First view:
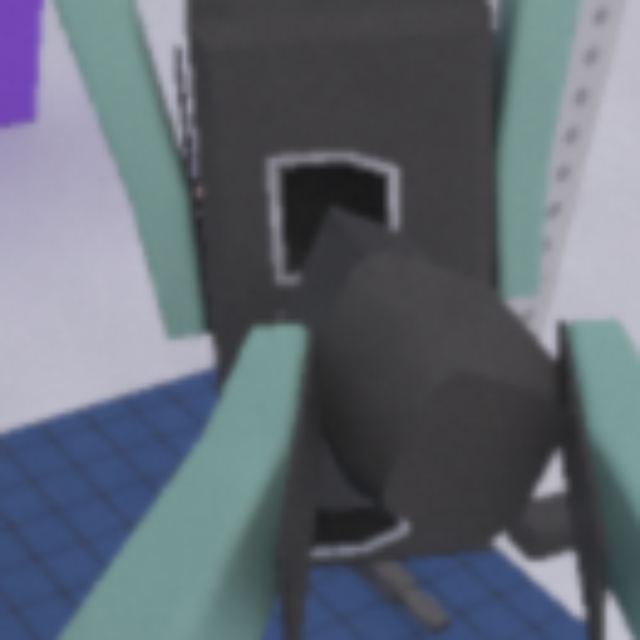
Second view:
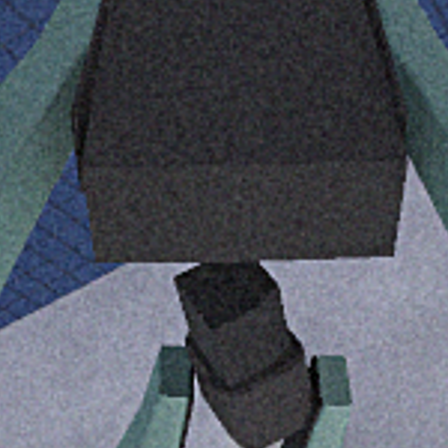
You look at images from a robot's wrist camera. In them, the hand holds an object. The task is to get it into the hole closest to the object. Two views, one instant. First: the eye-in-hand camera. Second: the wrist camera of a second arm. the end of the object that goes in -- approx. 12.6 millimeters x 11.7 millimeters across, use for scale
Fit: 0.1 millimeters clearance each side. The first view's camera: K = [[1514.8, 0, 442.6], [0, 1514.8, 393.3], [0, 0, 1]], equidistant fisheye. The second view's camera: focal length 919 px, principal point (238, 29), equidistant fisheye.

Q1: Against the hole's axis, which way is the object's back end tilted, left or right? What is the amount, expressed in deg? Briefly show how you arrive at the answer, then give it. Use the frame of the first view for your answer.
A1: Tip at (358, 284)
30 mm back along its center line: (462, 436)
If it were straight, that would be at (402, 443)
The difference has a component of 60.0 px right
At about 13.05 px/mm, that's 60.0 / 13.05 = 4.6 mm
Its back end leans asin(4.6 / 30) = 9° that way, so its tip points left
=> 9° right

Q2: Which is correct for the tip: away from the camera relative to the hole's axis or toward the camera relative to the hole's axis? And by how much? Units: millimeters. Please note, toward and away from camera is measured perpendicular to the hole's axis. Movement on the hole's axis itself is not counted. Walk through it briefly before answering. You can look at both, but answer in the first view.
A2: The first view: tip at (358, 284), hole at (335, 216)
The second view: tip at (227, 284), hole at (225, 149)
Let g be the gap along the axis, d the offset away from the first view's camera, and s the offset to the right in the first view
s ≈ 0.5 mm
In the first view it looks 6.7 mm out along the axis: 0.38 g + 0.93 d = 6.7
In the second view it looks 19.2 mm out along the axis: 0.77 g - 0.62 d + 0.11 s = 19.2
Solving: g = 23.1 mm, d = -2.2 mm
=> 2.2 mm toward

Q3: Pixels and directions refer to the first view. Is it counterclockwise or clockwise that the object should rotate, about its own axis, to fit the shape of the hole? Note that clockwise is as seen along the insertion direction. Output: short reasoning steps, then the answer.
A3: Across its tip, its midline runs from (332, 342) to (385, 225)
Matched to the hole, that would run from (361, 344) to (355, 222)
So it's rolled about 27° clockwise
=> counterclockwise
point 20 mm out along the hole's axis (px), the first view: (355, 291)
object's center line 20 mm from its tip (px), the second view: (248, 367)
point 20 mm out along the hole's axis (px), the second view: (226, 259)
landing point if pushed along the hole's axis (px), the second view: (226, 160)
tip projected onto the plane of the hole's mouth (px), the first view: (335, 198)

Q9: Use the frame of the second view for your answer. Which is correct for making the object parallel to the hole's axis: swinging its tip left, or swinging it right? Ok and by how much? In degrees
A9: 9° right

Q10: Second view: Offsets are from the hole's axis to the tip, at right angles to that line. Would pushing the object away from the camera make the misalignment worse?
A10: No

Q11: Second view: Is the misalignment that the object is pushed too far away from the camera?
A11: No
